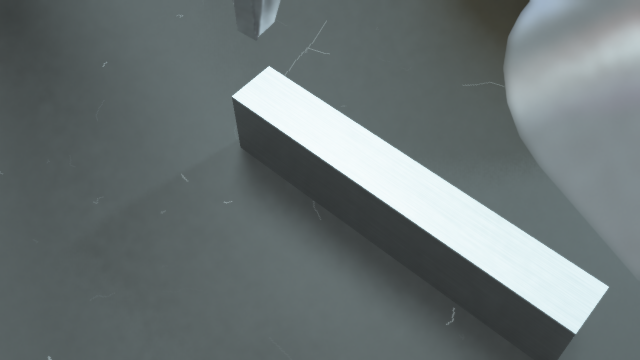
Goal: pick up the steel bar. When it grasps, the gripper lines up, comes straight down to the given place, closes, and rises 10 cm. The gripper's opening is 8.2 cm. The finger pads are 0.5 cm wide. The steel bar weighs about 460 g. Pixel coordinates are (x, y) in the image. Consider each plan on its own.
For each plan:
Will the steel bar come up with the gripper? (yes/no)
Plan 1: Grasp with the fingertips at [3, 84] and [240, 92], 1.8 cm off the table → no
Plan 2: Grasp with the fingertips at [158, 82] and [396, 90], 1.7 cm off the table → no
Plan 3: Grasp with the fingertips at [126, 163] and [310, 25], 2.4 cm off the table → no
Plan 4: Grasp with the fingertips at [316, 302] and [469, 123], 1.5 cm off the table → yes
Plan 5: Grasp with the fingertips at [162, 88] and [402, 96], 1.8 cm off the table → no
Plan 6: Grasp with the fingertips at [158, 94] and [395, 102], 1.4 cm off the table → no
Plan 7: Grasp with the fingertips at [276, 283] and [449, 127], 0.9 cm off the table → yes
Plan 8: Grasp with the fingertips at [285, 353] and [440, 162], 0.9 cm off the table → yes
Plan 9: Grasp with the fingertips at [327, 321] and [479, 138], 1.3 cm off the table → yes
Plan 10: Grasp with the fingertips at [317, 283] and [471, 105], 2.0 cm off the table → yes
